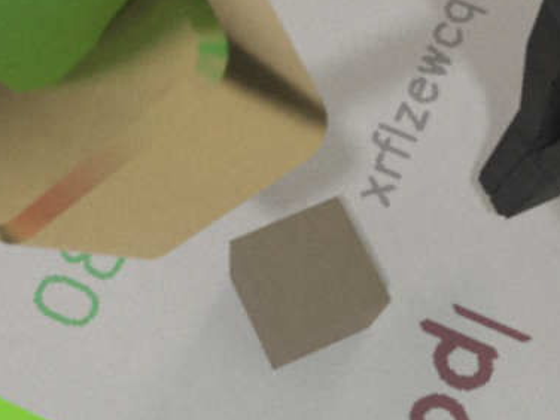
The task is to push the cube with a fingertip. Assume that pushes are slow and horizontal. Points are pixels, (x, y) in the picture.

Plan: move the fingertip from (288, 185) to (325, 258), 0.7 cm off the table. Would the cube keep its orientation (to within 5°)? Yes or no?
No
